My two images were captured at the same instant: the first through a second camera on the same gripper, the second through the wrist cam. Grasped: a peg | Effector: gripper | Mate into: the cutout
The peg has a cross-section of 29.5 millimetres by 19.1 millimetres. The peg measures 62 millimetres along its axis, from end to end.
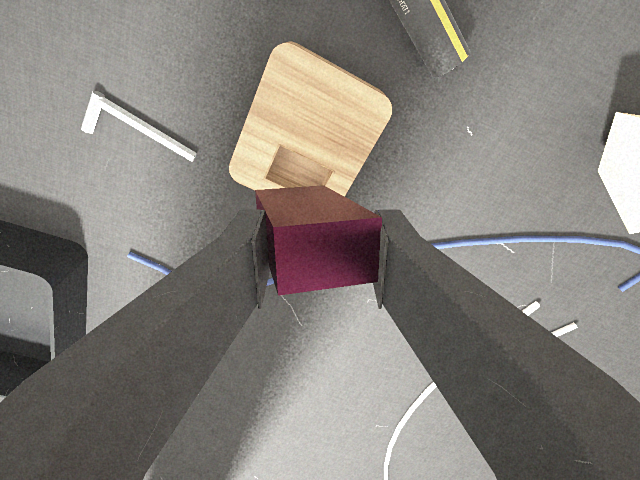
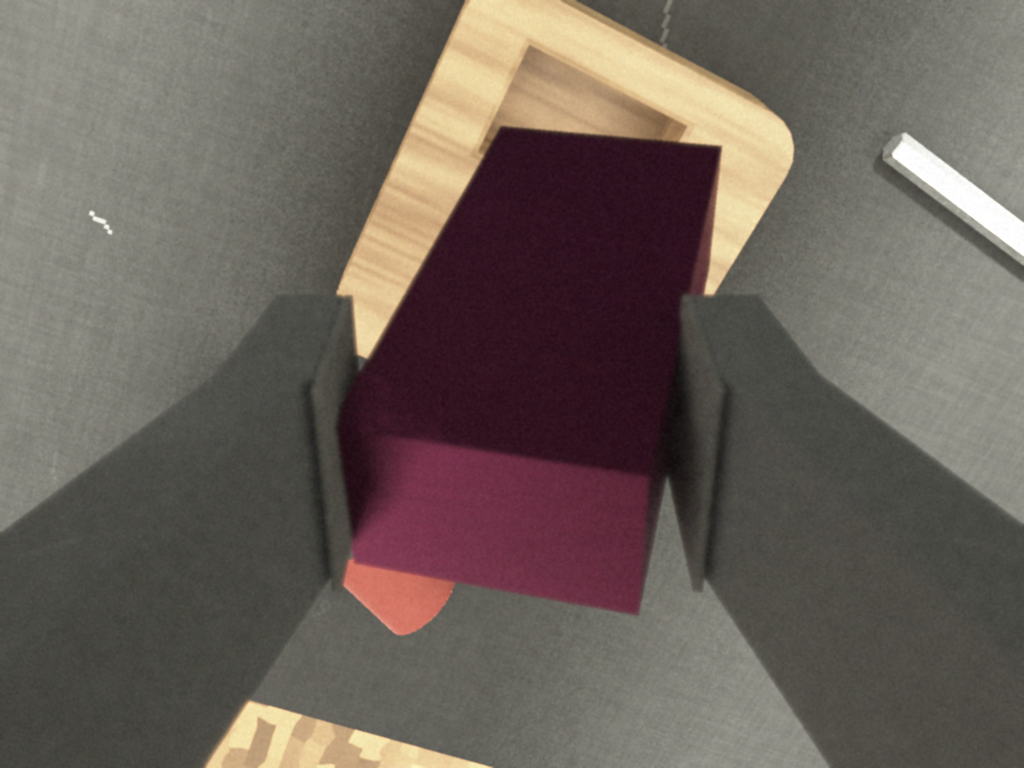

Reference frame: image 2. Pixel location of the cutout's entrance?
x=582, y=140

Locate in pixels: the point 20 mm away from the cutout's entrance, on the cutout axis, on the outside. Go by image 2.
x=592, y=171

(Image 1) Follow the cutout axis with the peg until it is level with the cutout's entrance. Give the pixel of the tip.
x=298, y=177

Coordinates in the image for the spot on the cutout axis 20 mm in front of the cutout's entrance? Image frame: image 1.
x=295, y=190

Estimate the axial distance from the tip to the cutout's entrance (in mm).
38 mm

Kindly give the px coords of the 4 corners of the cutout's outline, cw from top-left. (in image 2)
x=529, y=45, x=688, y=127, x=631, y=228, x=477, y=153

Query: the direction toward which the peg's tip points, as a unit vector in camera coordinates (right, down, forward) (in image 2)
[0.25, -0.63, 0.74]

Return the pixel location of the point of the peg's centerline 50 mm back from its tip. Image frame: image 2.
x=517, y=442

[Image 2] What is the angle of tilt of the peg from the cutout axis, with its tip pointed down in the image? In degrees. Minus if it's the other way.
-14

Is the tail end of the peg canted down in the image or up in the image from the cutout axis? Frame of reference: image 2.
down

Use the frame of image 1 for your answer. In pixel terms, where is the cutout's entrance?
x=298, y=175

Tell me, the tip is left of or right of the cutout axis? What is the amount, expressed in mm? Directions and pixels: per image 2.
0 mm

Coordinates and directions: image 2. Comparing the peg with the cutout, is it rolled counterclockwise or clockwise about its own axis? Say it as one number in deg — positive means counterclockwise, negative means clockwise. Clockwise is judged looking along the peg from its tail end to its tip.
26

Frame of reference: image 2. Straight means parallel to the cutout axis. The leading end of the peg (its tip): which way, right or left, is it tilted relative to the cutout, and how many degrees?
Right, 15°

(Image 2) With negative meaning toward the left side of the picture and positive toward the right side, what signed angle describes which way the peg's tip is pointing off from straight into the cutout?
+15°

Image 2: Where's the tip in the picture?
x=607, y=199

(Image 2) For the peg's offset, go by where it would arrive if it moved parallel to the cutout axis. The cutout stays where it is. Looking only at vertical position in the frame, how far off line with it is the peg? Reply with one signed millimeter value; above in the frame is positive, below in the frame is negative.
+1 mm

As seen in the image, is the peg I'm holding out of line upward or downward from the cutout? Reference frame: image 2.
upward

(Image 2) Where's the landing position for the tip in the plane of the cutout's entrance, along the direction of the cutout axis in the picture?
x=585, y=135

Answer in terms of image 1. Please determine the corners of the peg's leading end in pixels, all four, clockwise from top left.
x=255, y=189, x=323, y=185, x=324, y=227, x=258, y=234

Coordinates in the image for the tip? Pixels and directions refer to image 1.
x=291, y=209

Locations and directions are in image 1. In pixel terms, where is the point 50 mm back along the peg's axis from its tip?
x=319, y=243

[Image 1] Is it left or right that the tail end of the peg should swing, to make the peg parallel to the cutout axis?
left

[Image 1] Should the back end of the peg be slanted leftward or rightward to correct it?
It should be slanted leftward.

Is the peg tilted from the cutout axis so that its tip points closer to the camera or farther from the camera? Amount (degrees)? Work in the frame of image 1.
farther, 17°
